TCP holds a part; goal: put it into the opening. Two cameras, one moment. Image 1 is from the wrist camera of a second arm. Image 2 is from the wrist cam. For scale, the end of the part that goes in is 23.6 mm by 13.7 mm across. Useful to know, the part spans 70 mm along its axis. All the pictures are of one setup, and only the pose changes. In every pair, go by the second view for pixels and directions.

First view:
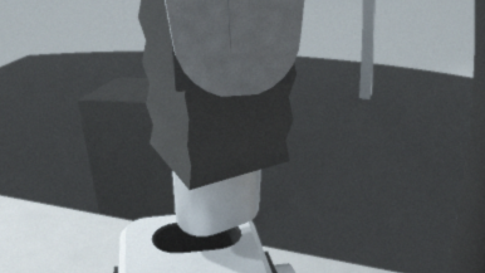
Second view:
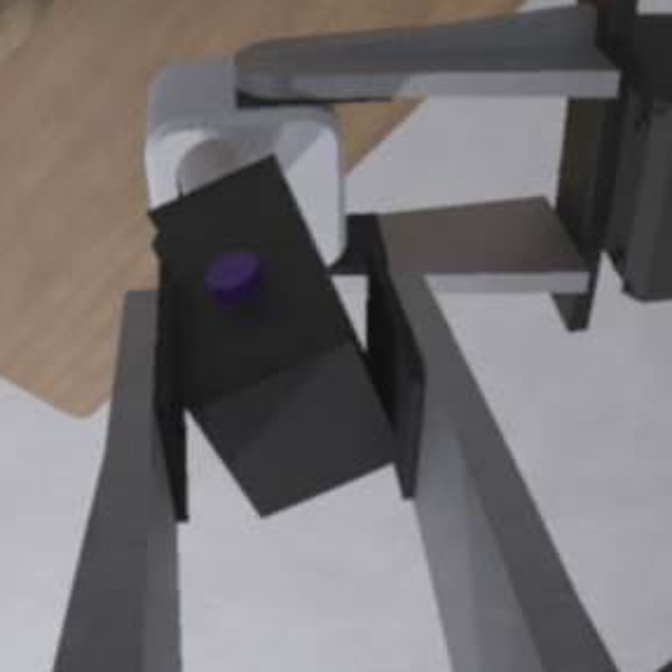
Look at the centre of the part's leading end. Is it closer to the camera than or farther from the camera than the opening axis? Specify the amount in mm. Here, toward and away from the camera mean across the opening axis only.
Closer, 6.0 mm
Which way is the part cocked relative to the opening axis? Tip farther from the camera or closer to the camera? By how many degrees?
Farther, 0.4°
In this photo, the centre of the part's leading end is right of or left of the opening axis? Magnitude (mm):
Right, 1.4 mm
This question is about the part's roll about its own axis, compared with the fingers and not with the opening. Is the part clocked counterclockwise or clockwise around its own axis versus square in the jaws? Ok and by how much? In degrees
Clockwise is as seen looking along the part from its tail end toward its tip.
Counterclockwise, 19.2°
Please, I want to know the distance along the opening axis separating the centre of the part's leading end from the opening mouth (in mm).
6.8 mm

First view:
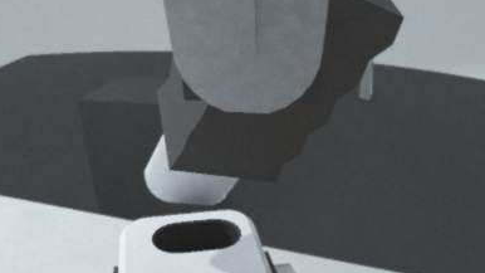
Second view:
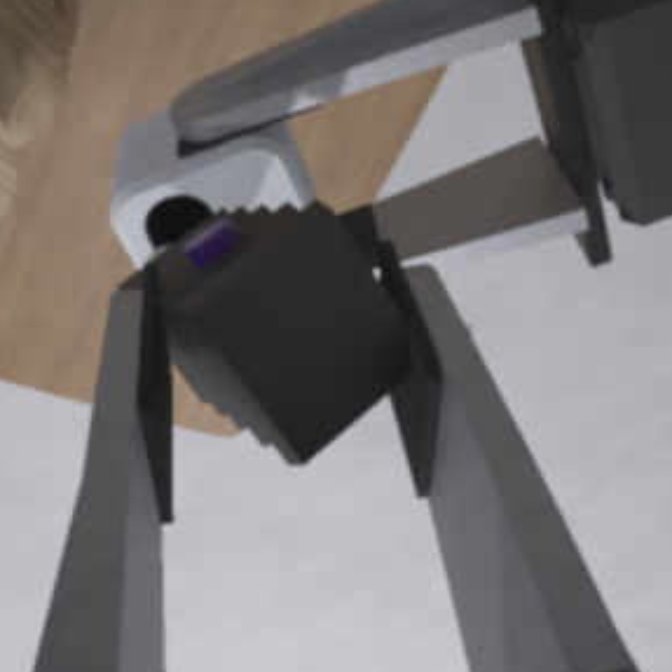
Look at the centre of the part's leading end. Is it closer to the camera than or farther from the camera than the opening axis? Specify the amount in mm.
Farther, 2.8 mm
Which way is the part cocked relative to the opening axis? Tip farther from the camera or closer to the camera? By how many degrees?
Farther, 31.6°
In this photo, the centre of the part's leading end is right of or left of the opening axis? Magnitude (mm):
Left, 1.2 mm
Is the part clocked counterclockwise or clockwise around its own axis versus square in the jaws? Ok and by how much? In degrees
Counterclockwise, 30.8°
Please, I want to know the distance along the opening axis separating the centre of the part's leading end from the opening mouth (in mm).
15.6 mm

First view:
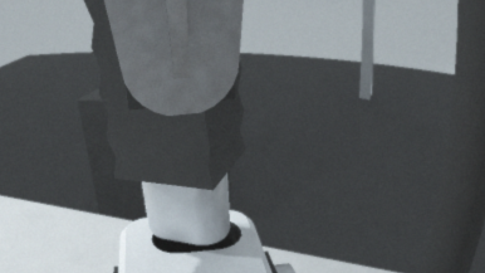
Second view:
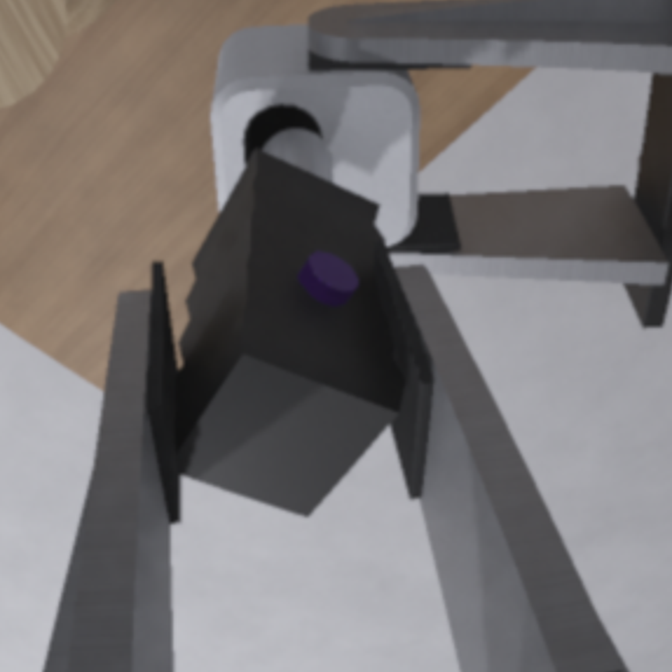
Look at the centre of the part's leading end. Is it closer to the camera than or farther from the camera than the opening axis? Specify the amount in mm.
Farther, 2.0 mm
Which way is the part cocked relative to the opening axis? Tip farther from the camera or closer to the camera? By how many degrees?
Closer, 1.9°
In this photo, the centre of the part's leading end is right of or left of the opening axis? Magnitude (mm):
Right, 0.1 mm
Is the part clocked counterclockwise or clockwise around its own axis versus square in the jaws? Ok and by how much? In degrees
Clockwise, 29.2°
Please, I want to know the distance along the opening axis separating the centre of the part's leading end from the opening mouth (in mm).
2.4 mm

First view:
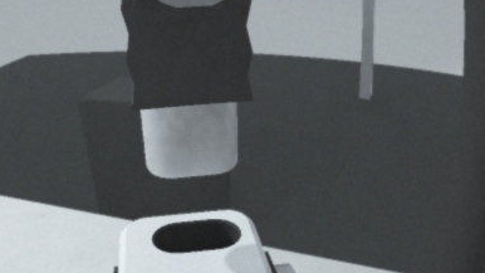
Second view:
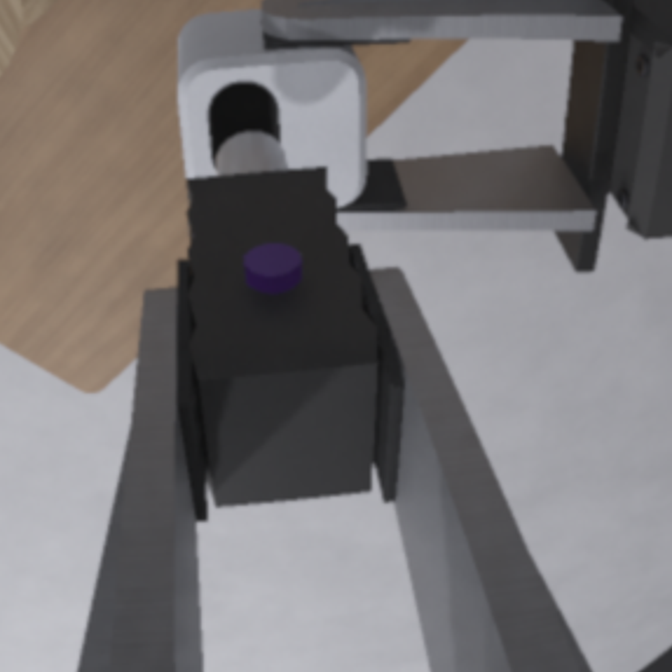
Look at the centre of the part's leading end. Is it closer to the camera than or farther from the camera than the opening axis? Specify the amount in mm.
0.0 mm
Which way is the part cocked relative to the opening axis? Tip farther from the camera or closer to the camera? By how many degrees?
0.0°
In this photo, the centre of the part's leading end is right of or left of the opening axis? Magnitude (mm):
0.0 mm
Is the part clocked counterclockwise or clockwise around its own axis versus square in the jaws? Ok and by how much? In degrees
0.0°
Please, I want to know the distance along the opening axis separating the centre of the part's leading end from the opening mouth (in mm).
22.1 mm

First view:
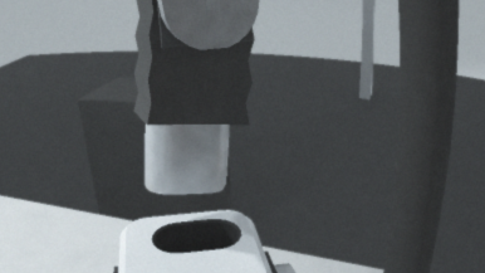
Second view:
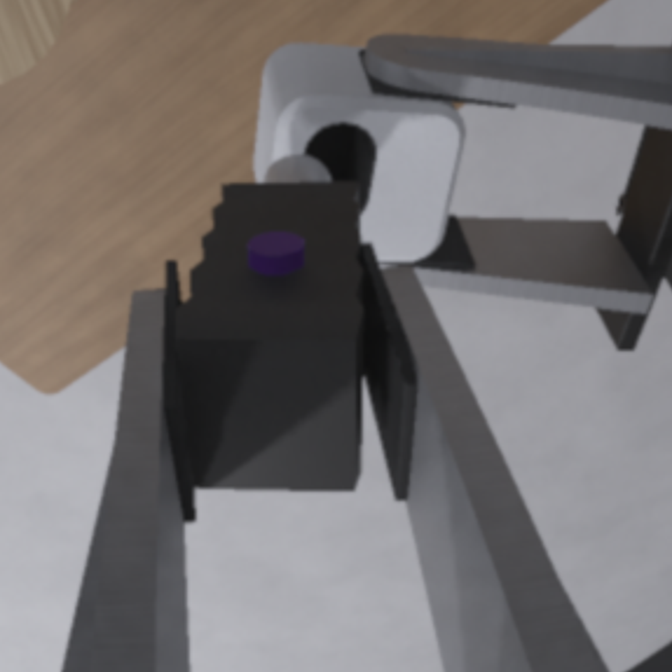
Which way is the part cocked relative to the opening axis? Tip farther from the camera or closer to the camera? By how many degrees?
Farther, 10.0°
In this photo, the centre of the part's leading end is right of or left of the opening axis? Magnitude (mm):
Left, 9.4 mm
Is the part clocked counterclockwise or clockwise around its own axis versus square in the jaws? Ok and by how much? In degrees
Clockwise, 0.7°
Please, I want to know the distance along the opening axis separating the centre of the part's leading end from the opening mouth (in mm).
10.7 mm

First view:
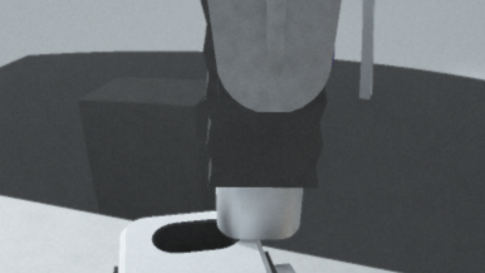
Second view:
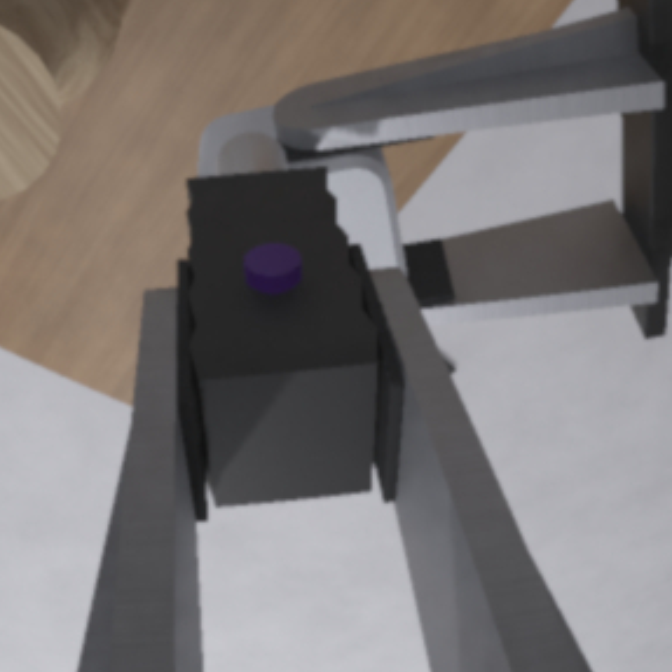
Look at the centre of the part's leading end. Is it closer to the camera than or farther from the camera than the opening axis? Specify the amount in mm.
Closer, 17.5 mm
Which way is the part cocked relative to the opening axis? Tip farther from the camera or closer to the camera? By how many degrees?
Farther, 0.6°
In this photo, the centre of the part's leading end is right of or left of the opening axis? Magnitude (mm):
Left, 3.2 mm
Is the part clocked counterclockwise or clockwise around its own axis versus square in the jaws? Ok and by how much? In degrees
0.0°
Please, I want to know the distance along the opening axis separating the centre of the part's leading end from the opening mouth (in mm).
1.2 mm
